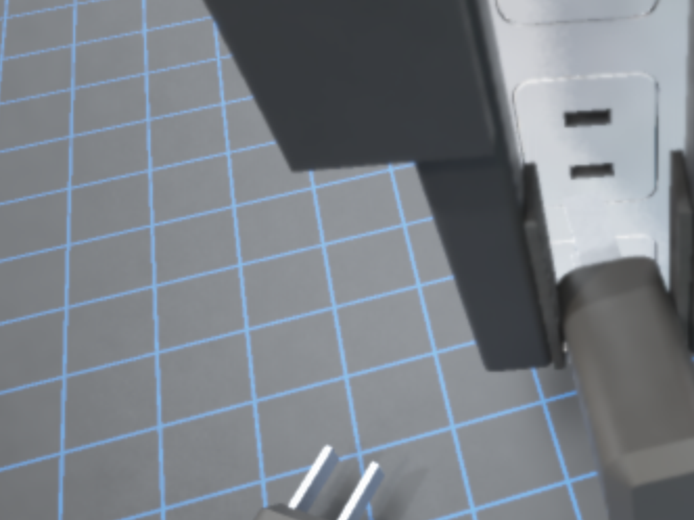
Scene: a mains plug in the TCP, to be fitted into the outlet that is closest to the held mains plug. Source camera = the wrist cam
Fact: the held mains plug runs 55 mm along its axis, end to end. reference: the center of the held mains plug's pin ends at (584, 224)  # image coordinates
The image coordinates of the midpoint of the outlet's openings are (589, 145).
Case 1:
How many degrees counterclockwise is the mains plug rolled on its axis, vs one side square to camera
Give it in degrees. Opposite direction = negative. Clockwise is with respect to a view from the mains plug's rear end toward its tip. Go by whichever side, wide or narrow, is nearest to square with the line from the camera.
-7
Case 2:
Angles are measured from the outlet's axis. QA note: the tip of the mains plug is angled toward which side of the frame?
Left
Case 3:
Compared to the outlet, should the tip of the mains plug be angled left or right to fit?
Right.
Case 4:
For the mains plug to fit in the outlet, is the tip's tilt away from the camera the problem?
Yes
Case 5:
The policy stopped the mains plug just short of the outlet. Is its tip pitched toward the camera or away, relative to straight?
Its tip is pitched away from the camera.
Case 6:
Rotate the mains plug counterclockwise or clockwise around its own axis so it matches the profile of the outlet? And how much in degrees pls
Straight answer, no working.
1° clockwise
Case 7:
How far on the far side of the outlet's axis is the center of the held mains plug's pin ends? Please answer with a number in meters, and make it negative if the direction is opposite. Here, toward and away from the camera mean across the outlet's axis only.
0.000
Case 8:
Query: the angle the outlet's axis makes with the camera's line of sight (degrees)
43
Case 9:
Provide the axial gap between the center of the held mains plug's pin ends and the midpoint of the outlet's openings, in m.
0.019
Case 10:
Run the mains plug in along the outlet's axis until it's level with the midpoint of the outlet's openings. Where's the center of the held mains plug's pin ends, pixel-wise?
(578, 146)
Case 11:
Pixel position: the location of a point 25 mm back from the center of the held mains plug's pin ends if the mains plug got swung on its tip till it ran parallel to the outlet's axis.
(594, 346)
